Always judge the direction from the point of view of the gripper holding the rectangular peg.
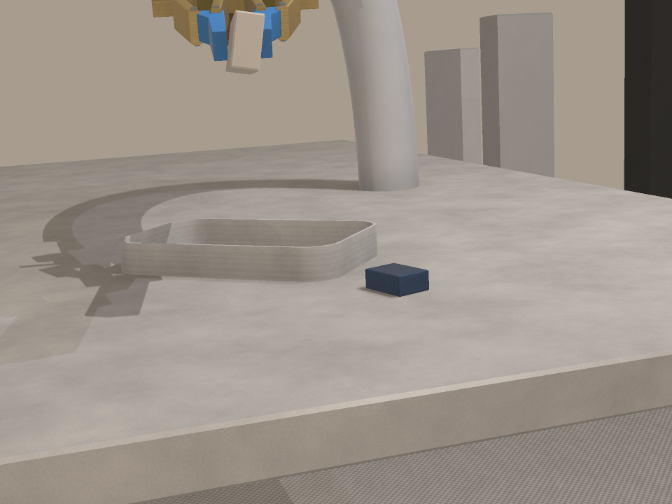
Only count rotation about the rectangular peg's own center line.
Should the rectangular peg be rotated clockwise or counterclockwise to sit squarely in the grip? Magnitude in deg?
Clockwise, 10°

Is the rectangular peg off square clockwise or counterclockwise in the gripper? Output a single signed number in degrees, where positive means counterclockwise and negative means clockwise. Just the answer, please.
10
